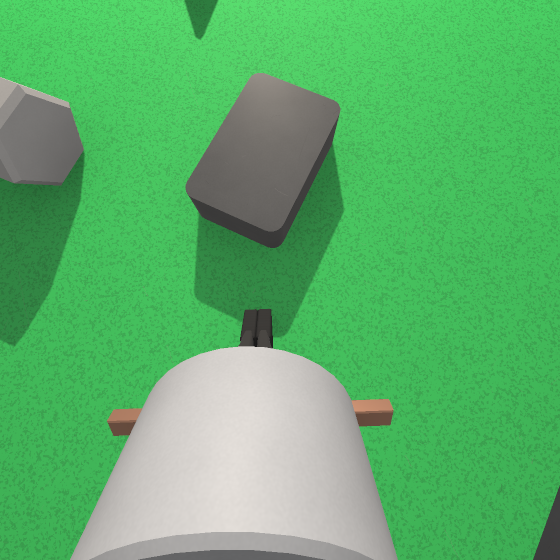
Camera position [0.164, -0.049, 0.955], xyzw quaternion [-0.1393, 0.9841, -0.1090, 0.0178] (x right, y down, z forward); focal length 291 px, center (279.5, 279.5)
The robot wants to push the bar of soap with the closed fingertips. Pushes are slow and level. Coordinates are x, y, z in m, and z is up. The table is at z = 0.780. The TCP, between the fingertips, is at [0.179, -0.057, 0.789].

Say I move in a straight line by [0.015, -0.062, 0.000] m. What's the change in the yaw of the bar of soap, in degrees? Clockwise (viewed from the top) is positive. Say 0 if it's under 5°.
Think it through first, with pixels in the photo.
The push goes from [259, 323] to [264, 218].
In the photo, it goes mostly up.
The center of mass is at [266, 161].
The push's line passes through the center of mass.
Pushing up, through the center of mass, slides it with almost no turn.
Answer: 0
